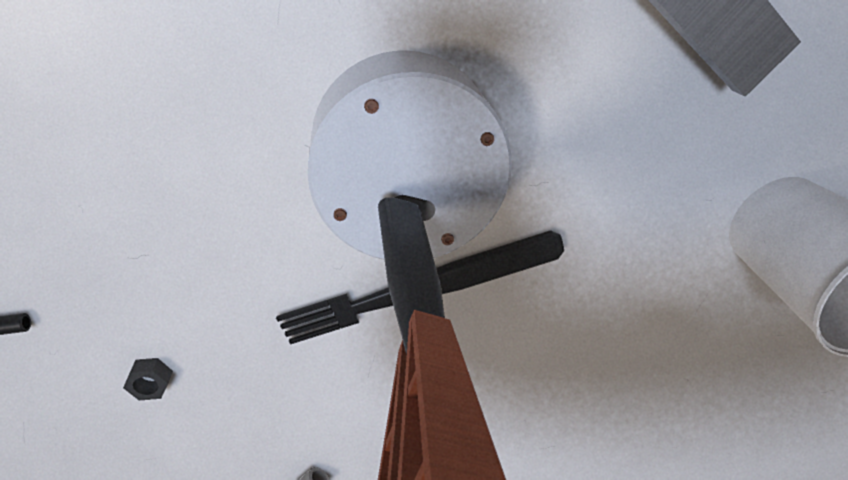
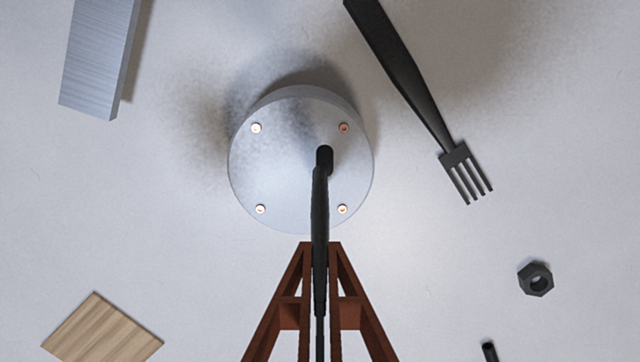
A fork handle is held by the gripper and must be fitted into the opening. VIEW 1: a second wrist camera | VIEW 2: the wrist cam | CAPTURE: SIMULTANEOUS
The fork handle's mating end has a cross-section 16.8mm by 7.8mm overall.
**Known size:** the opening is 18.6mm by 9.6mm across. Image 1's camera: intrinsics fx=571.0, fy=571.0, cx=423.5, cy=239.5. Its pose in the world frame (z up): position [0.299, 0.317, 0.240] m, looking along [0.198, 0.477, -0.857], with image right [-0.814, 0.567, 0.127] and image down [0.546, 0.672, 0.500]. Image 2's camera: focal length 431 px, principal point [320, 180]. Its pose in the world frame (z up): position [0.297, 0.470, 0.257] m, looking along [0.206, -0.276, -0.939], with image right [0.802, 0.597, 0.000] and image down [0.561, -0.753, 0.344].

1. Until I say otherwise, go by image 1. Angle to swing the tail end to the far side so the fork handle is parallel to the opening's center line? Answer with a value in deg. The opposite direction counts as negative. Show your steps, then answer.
If it were straight, the fork handle would be seen about 27° from end-on
It's seen about 27° from end-on
Its tail end leans 27 - 27 = 0°
Answer: 0
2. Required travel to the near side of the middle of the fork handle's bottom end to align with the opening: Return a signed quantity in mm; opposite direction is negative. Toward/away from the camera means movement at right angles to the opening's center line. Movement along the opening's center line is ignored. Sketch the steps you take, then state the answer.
Image 1: leading end at [398, 204], opening at [413, 208]
Image 2: leading end at [320, 178], opening at [324, 161]
Let g be the gap along the axis, d the offset away from image 1's camera, and s the offset to the right in image 1
s ≈ -5.4 mm
In image 1 it looks -2.7 mm out along the axis: 0.47 g + 0.89 d + 0.02 s = -2.7
In image 2 it looks 8.7 mm out along the axis: 0.3 g - 0.43 d - 0.85 s = 8.7
Solving: g = 5.4 mm, d = -5.8 mm
Answer: -5.8
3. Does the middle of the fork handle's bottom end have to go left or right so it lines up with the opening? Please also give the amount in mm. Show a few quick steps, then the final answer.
Leading end at [398, 204], opening at [413, 208]
Gap along the axis ≈ 5.5 mm
Pushed straight in, it lands at [397, 198]
Its miss has a component of 13.5 px left
Scale that way ≈ 2.51 px/mm
Offset = 13.5 / 2.51 = 5.4 mm
Answer: 5.4 mm right
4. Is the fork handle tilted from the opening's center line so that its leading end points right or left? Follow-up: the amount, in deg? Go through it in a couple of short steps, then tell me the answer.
Leading end at [398, 204]
50 mm back along its center line: [412, 276]
If it were straight, that would be at [412, 276]
The difference has a component of 0.0 px right
At about 3.2 px/mm, that's 0.0 / 3.2 = 0.0 mm
Its tail end leans asin(0.0 / 50) = 0° that way
Answer: 0 degrees
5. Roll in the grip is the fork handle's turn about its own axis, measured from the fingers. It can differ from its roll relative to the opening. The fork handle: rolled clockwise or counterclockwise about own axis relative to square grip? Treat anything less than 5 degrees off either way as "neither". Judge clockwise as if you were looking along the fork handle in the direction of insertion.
neither
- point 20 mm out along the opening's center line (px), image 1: [419, 232]
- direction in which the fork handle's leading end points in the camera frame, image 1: [-0.13, -0.50, 0.86]
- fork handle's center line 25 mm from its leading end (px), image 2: [320, 195]
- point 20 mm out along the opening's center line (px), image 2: [325, 173]
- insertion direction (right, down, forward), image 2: [0.00, -0.34, 0.94]
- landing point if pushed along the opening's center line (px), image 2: [320, 174]
